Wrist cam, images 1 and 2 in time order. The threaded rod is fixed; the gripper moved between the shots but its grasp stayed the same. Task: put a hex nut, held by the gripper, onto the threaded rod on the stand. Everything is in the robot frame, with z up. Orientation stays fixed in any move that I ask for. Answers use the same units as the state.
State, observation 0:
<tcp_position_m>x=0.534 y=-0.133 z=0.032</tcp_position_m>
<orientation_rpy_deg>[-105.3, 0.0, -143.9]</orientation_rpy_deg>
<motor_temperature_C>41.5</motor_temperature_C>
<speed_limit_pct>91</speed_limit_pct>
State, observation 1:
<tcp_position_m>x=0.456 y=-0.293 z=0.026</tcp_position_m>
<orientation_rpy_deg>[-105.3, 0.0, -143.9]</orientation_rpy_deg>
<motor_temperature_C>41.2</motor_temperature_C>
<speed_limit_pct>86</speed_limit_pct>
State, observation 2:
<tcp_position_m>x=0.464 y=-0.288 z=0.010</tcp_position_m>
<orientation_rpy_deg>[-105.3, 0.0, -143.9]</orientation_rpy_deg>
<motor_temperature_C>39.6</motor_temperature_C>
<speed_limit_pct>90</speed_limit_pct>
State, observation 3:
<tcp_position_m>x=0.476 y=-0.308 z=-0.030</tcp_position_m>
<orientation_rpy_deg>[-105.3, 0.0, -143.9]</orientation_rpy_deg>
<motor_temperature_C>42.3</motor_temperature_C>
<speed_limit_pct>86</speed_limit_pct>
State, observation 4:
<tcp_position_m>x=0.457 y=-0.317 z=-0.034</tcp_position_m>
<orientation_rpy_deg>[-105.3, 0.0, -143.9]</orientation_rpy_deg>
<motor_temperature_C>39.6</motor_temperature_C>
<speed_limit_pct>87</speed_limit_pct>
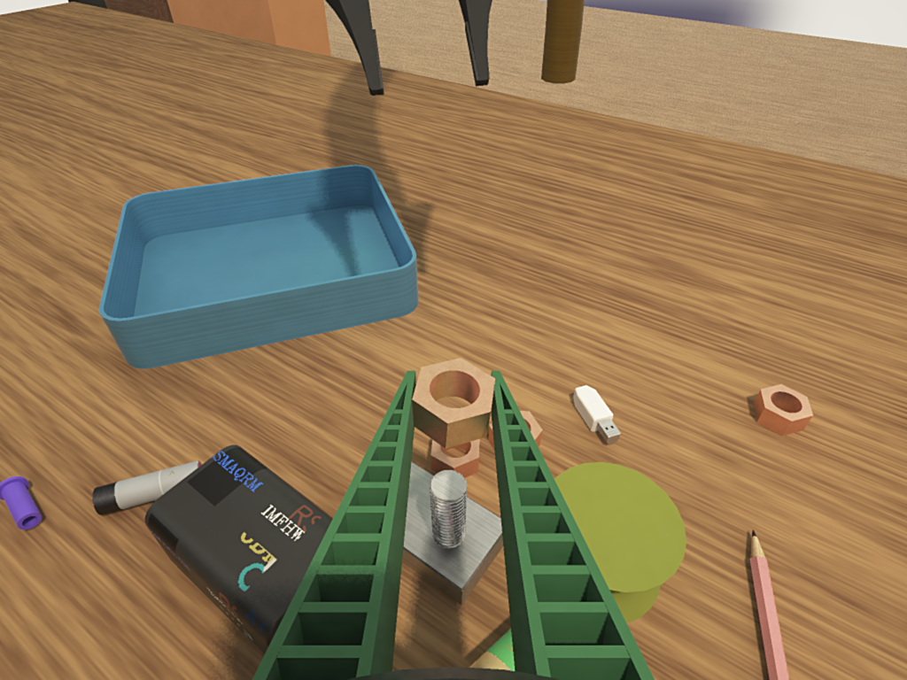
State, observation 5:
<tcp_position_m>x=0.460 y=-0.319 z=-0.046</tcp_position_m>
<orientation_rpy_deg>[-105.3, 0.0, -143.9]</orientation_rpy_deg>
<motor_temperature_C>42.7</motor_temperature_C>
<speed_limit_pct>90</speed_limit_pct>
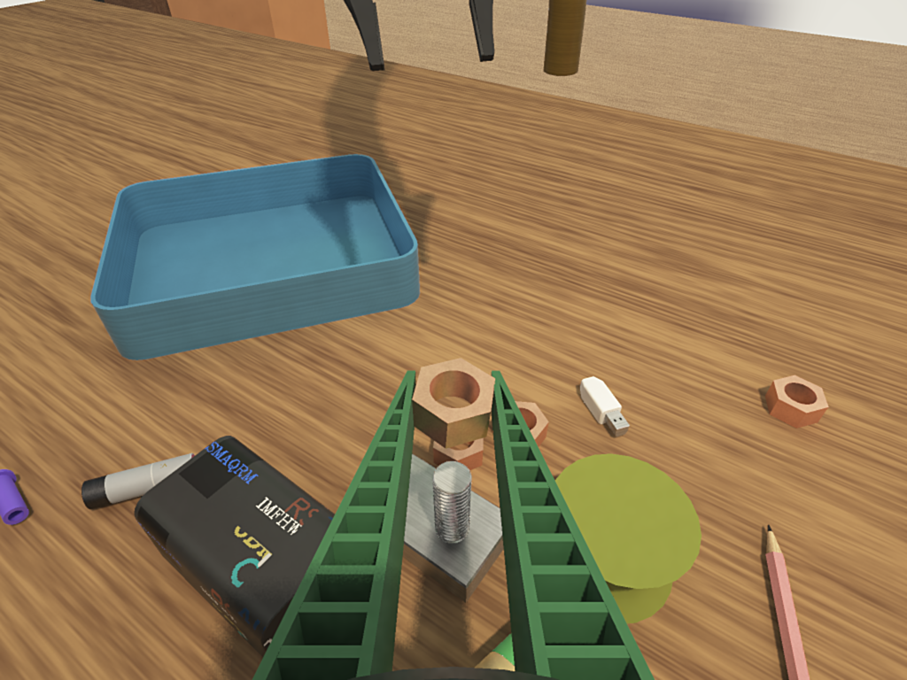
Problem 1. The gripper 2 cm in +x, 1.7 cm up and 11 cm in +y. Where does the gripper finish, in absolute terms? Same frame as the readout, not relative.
x=0.480 y=-0.209 z=-0.029
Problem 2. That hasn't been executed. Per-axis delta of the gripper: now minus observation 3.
x=-0.016 y=-0.011 z=-0.016
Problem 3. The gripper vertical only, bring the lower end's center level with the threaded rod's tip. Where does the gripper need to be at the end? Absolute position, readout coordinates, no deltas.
x=0.460 y=-0.319 z=-0.087
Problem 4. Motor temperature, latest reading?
42.7 C
